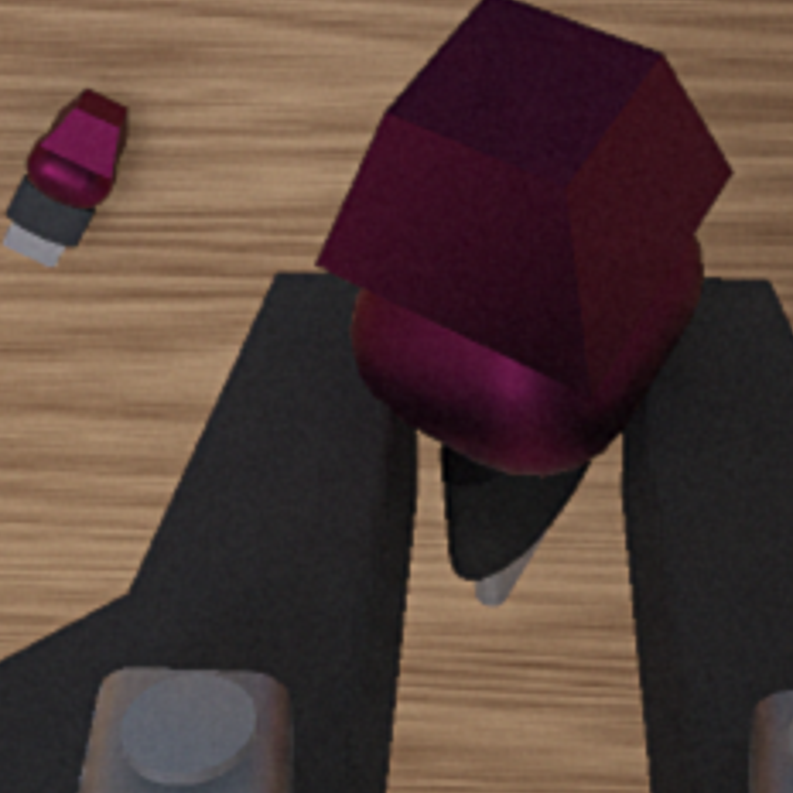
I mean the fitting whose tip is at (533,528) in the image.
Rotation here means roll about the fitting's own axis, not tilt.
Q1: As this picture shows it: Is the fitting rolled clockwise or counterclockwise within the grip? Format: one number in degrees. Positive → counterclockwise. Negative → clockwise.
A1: -29
